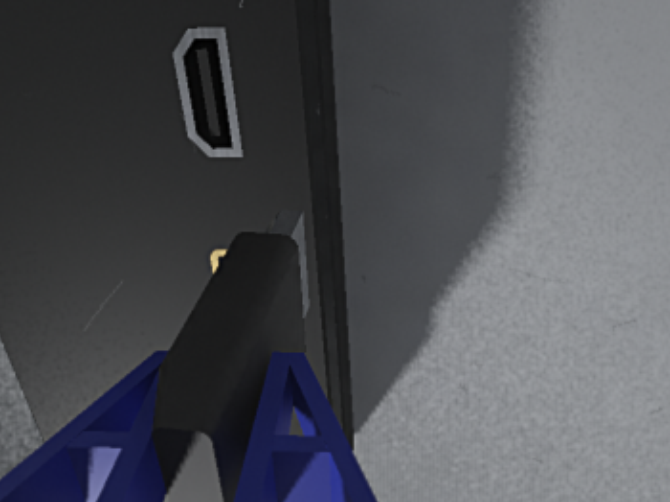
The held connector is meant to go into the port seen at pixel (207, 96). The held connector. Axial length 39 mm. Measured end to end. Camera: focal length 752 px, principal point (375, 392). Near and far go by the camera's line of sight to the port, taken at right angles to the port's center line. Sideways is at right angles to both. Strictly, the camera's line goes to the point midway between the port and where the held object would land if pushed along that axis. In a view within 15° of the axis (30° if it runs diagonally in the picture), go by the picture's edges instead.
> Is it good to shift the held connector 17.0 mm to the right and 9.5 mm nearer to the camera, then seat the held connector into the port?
Not yet. That move goes the wrong way. Swing the held connector's tail end 5.8° to the right and 3.9° nearer to the camera, pivoting on its tip. Move the held connector 17.0 mm to the left and 9.5 mm nearer to the camera. Then push it straight in.
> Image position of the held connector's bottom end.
(289, 258)
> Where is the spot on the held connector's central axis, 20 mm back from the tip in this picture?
(248, 351)
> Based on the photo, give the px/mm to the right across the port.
8.0
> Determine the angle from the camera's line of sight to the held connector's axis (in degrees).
33.8
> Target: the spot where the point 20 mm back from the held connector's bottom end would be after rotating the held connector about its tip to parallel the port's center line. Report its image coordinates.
(269, 349)
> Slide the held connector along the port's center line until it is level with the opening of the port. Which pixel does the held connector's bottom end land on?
(301, 207)
